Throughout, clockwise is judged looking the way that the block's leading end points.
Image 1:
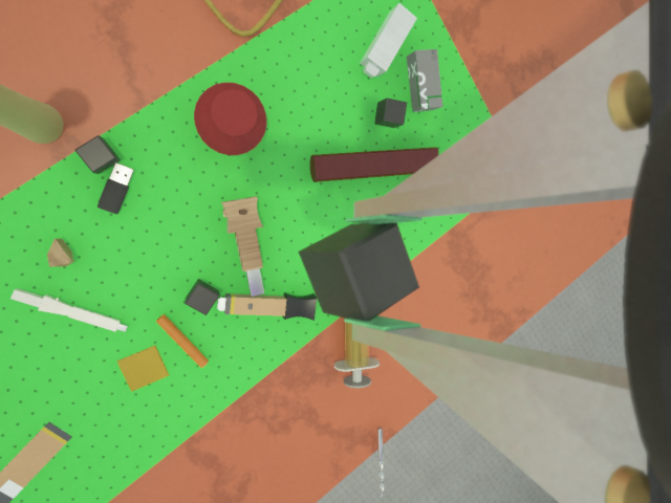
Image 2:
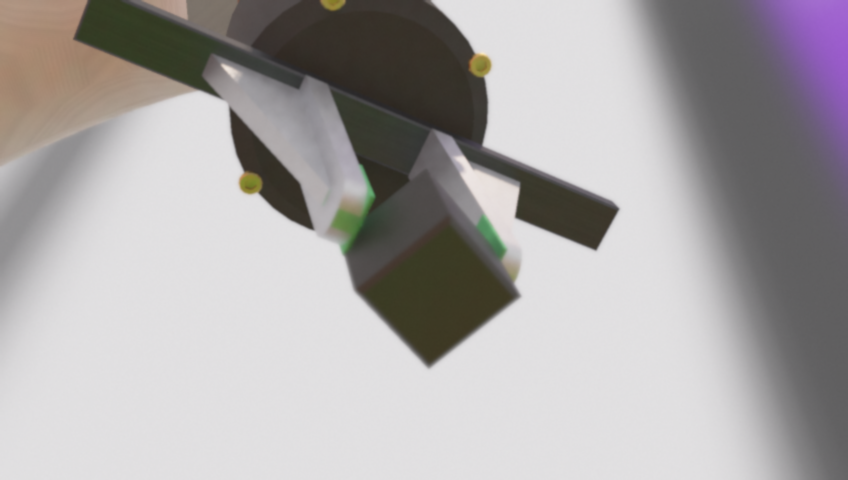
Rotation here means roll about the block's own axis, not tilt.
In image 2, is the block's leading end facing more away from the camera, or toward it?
toward
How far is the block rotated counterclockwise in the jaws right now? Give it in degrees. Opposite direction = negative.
25.8
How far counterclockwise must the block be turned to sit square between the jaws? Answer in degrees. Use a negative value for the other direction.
-25.8
